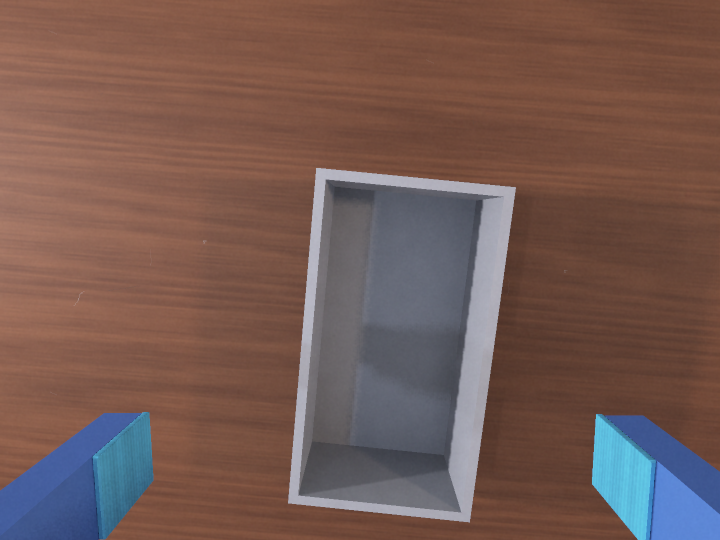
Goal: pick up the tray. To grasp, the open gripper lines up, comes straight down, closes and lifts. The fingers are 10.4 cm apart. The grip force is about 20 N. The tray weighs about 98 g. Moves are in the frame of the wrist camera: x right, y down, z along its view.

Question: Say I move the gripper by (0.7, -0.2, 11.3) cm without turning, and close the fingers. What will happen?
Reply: It's held firmly, and lifts cleanly.

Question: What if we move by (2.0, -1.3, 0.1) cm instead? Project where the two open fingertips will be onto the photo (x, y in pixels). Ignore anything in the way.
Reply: (239, 389) and (678, 391)

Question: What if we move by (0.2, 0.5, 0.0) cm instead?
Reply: (161, 466) and (602, 469)

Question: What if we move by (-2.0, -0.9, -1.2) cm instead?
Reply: (33, 425) and (525, 428)

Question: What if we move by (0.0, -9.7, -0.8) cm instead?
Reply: (134, 20) and (613, 13)

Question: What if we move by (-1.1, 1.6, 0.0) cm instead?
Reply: (107, 514) and (548, 519)
